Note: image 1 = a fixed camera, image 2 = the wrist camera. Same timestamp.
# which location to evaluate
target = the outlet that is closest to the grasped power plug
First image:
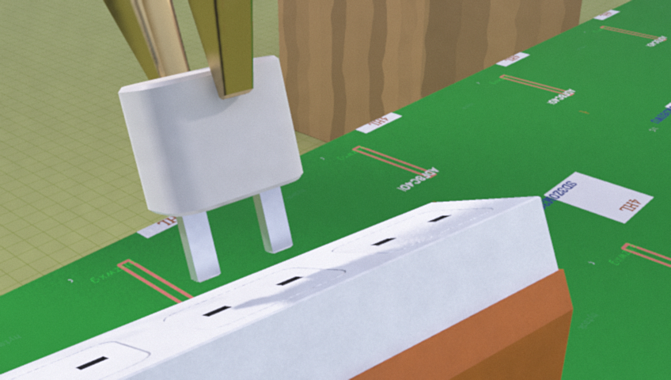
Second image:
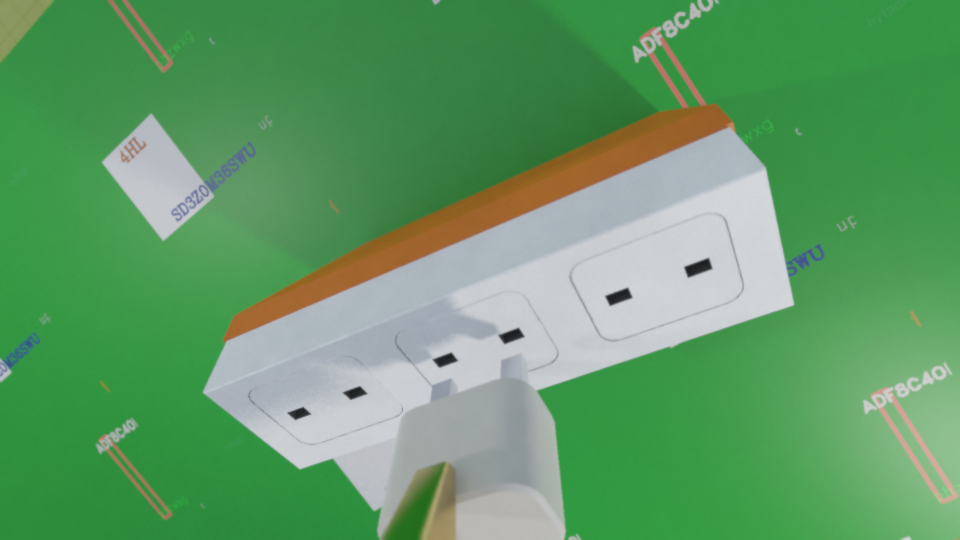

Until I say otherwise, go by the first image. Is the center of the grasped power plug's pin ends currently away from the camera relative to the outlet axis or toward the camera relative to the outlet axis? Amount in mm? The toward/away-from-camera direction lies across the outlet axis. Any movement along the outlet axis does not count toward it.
Away, 0.9 mm
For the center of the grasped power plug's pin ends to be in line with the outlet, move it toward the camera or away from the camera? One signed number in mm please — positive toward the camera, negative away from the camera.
0.9
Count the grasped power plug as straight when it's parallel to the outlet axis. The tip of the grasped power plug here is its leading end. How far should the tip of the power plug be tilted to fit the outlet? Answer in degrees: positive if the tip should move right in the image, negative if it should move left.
+3°
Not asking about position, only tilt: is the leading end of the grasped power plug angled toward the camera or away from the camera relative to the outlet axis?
Away
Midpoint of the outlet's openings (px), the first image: (254, 295)
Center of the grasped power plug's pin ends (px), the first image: (244, 263)
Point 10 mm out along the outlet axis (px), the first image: (243, 258)
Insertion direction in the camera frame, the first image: [0.26, 0.96, 0.11]
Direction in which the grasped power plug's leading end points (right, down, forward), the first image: [0.20, 0.96, 0.21]
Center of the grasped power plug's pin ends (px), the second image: (479, 372)
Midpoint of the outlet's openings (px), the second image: (477, 348)
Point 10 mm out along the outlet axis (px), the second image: (478, 374)
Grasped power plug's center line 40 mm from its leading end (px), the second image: (472, 496)
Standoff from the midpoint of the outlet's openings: 8.7 mm
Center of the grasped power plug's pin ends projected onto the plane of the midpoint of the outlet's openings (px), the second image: (478, 350)
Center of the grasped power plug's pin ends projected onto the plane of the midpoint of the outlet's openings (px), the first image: (253, 295)
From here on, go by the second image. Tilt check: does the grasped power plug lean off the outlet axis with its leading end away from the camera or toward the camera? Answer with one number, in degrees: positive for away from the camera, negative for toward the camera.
6
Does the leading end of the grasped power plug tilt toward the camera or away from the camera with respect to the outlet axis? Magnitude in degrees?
Away, 6°
